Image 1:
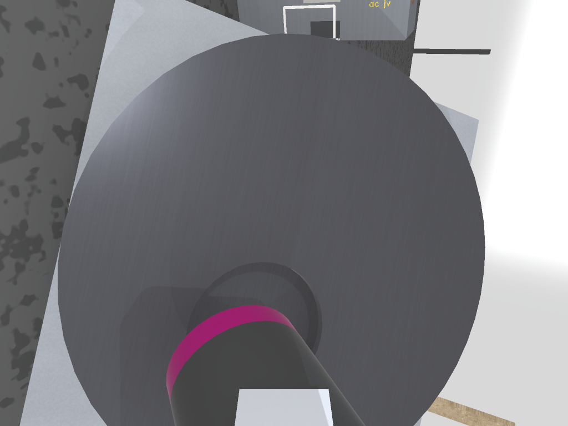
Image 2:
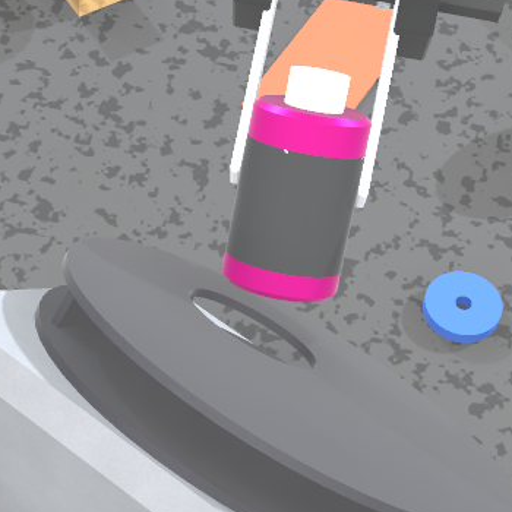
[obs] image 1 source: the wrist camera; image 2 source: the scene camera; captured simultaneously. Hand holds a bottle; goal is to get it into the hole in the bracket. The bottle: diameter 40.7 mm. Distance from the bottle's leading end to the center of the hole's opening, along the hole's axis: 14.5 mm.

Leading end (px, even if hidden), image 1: (233, 358)
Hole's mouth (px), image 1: (258, 332)
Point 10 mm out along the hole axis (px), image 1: (268, 343)
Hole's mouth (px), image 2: (253, 328)
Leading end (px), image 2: (277, 285)
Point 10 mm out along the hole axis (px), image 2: (267, 303)
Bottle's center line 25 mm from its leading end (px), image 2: (291, 217)
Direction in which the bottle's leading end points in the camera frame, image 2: [-0.16, 0.95, 0.28]
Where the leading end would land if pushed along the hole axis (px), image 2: (257, 320)
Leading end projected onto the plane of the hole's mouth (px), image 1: (223, 341)

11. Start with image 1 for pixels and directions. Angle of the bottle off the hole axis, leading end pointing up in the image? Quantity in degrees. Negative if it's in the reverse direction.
18

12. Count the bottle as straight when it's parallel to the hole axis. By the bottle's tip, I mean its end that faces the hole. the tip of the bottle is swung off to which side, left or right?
left

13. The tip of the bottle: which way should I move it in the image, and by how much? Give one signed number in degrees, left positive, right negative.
-5°

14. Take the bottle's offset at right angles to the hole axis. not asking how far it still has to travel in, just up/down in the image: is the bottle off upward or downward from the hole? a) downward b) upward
a

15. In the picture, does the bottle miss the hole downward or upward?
It misses downward in the picture.
